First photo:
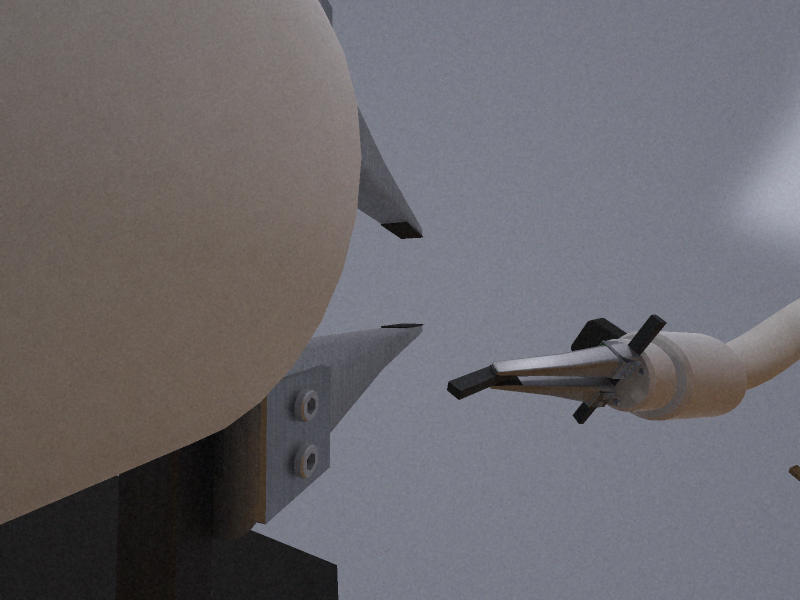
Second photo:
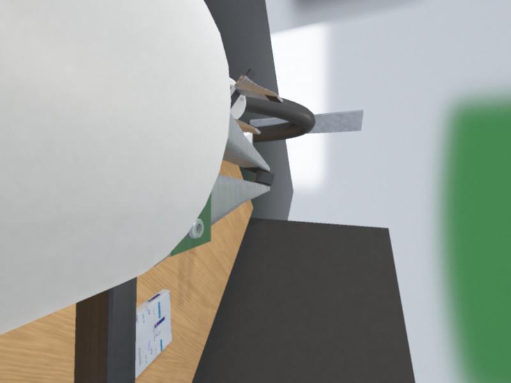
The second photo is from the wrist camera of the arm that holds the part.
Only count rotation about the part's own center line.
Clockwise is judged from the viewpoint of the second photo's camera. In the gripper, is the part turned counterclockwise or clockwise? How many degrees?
clockwise, 13°

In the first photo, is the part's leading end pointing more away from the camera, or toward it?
toward
